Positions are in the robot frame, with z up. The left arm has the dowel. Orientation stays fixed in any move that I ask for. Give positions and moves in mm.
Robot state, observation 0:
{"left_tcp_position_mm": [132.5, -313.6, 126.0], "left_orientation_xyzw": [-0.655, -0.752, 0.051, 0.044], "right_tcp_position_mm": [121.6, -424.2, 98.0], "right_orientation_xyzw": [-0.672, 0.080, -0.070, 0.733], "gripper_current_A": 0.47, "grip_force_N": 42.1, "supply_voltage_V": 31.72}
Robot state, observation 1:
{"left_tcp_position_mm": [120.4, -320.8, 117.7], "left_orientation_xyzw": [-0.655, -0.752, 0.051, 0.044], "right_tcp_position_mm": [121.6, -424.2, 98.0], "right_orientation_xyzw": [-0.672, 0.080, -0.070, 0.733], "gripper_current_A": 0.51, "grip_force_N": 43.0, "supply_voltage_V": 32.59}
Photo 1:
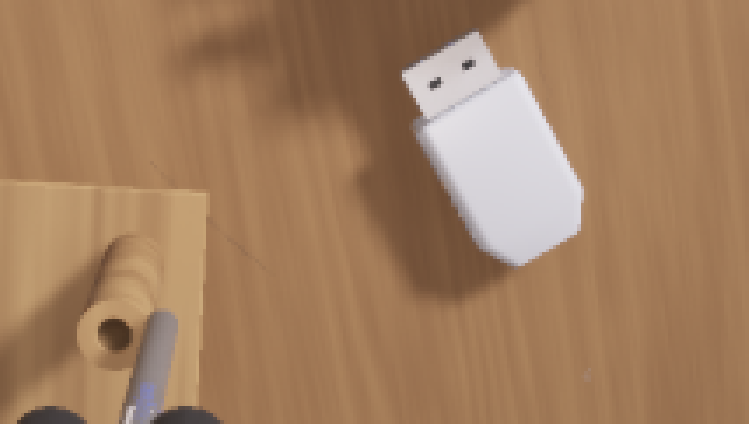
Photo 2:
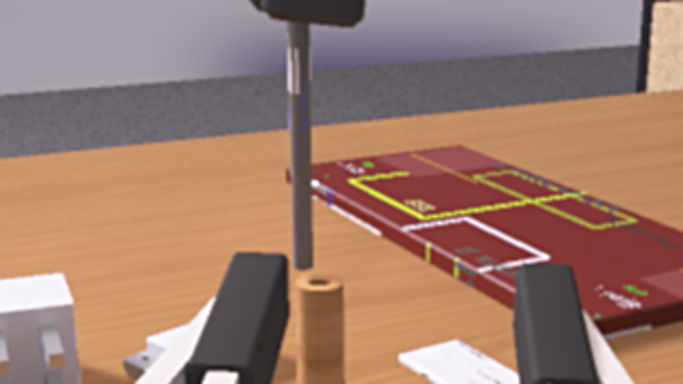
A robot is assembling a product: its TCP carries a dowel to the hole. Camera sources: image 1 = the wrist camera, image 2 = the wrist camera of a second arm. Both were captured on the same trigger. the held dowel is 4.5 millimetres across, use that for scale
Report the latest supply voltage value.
32.59 V

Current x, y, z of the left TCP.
[120.4, -320.8, 117.7]
